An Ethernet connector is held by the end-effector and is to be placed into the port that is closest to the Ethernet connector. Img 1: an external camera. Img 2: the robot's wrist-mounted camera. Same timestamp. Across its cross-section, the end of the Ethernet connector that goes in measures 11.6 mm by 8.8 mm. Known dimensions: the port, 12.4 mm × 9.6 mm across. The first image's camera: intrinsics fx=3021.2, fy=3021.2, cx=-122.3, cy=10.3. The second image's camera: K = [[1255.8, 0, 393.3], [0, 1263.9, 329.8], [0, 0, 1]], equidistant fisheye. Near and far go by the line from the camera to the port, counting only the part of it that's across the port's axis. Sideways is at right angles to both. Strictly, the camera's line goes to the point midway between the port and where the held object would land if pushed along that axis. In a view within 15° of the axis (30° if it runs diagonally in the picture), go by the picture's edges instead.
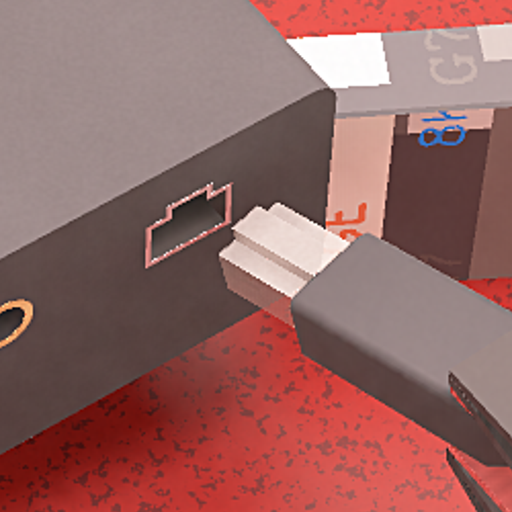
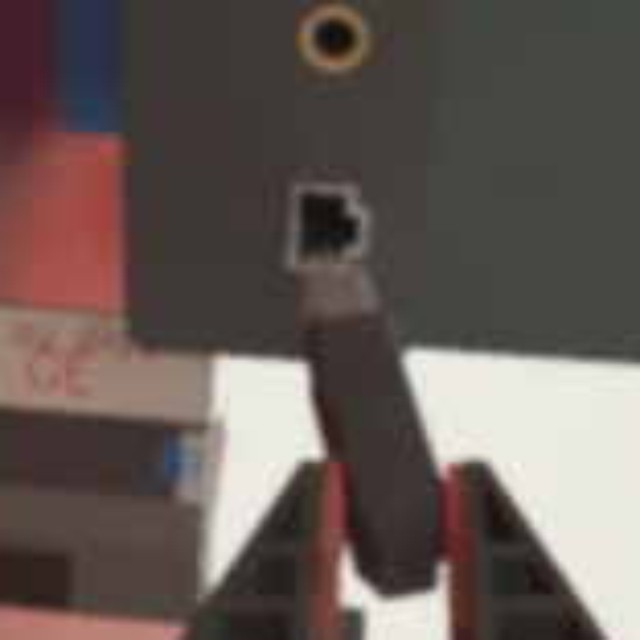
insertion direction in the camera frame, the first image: [-0.52, -0.63, 0.58]
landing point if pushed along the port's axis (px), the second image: [329, 256]
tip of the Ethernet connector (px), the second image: [326, 283]
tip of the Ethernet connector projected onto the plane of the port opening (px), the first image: [216, 204]
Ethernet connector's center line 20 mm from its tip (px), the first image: [362, 308]
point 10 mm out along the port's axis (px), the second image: [317, 260]
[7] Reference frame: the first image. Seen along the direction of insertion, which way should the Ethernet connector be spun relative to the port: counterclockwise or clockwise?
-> It should be spun clockwise.
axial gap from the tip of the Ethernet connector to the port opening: 8.1 mm
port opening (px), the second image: [321, 228]
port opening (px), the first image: [188, 225]
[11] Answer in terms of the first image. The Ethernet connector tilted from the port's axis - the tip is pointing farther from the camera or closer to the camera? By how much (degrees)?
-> 9° farther
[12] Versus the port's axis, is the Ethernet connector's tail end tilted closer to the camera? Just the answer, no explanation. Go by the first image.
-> yes
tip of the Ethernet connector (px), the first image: [251, 244]
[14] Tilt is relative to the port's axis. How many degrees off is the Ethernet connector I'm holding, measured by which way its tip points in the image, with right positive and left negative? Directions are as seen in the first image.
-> -15°
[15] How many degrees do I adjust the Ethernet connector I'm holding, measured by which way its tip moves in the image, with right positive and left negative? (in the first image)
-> 15°
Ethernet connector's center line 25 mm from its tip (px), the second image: [362, 405]
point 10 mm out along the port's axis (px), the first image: [231, 275]
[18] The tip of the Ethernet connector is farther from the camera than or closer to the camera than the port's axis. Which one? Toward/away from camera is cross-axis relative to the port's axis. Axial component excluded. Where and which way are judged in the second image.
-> farther
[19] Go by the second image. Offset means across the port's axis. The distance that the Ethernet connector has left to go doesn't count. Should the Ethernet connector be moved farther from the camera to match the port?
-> No
